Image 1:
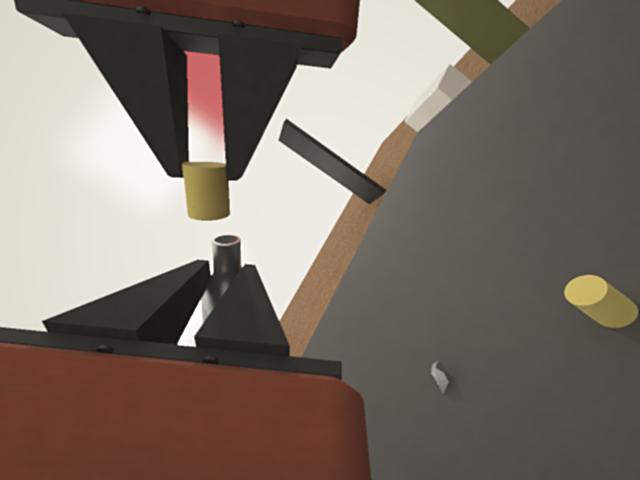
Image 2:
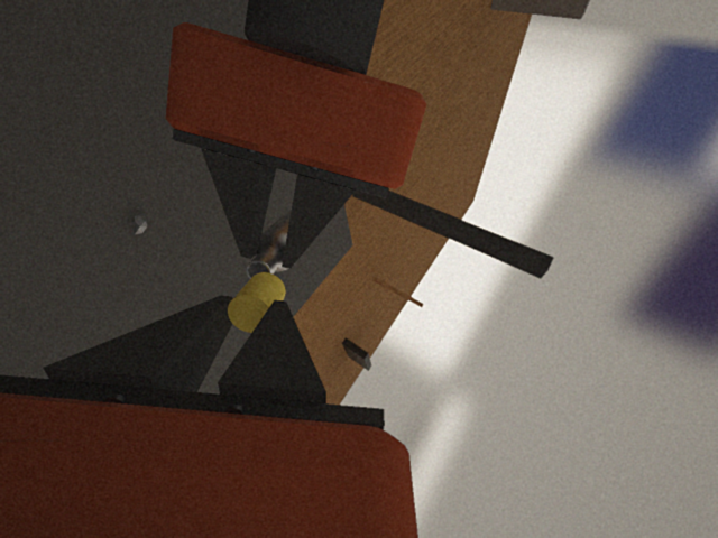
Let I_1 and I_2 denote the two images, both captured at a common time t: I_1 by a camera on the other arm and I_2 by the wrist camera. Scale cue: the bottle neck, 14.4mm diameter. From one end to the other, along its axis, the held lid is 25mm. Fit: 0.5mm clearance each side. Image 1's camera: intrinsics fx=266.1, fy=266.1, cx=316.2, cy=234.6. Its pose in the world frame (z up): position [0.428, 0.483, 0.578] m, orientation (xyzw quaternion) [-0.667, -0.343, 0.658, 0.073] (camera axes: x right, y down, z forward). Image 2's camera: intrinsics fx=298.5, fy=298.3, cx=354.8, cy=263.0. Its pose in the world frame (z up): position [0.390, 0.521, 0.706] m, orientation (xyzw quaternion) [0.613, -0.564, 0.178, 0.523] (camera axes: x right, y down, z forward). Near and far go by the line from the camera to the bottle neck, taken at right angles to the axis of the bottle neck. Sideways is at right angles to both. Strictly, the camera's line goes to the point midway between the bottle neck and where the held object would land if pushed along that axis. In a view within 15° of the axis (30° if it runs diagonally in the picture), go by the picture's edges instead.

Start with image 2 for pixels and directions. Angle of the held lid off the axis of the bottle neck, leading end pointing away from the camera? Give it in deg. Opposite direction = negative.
0
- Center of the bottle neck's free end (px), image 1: (226, 239)
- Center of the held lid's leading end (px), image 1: (209, 214)
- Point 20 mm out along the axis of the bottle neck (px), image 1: (224, 201)
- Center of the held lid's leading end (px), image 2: (266, 289)
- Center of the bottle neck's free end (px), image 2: (258, 272)
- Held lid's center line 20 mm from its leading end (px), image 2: (253, 308)
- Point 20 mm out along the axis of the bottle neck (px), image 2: (244, 288)
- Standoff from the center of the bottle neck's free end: 11.5 mm
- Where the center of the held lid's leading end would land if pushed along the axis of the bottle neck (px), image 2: (273, 280)
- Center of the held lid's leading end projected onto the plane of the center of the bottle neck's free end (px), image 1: (211, 235)
